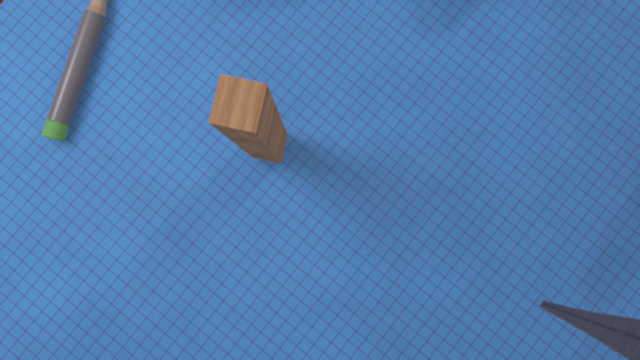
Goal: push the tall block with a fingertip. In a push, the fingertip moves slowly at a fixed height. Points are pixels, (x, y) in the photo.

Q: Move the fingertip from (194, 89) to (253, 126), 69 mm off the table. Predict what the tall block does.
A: It starts to tip over.
